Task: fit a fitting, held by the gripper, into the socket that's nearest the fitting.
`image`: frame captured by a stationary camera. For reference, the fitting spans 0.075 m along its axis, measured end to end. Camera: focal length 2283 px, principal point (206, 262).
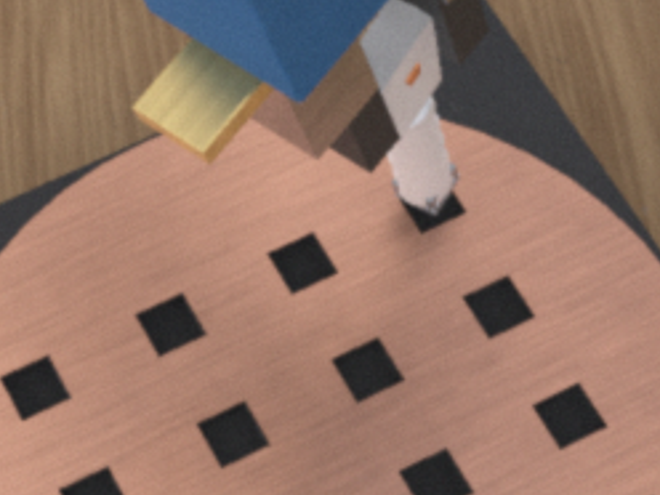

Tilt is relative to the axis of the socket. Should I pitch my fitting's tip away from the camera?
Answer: No.
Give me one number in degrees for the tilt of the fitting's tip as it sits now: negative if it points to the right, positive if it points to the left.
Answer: -10°
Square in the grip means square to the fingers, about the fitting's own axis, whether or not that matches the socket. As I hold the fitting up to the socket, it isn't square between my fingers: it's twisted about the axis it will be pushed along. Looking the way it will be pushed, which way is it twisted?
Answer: Counterclockwise
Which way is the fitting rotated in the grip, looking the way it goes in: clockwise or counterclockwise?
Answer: counterclockwise
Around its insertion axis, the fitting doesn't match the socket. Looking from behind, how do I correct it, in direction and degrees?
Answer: Clockwise by 28°
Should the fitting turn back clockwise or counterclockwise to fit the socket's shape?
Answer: clockwise
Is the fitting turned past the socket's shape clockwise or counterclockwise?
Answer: counterclockwise
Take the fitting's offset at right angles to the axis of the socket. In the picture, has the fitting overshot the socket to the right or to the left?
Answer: It has overshot to the left.
